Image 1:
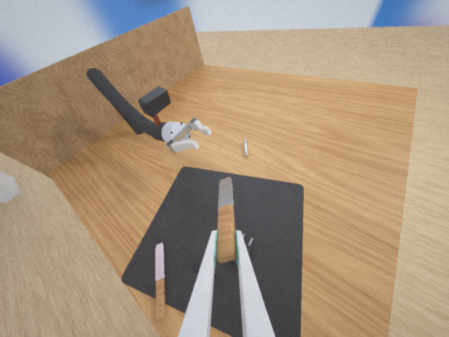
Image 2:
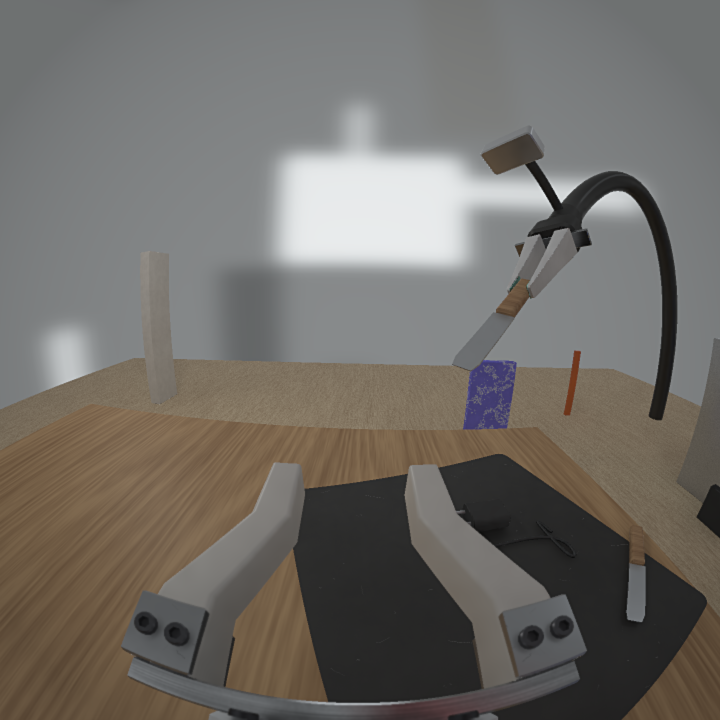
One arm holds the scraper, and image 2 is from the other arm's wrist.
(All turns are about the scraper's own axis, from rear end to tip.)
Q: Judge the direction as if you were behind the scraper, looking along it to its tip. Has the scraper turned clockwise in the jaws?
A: No
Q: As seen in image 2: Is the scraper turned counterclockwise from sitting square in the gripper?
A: No
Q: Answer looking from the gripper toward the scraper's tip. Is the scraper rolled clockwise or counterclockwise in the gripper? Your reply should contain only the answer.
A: Counterclockwise
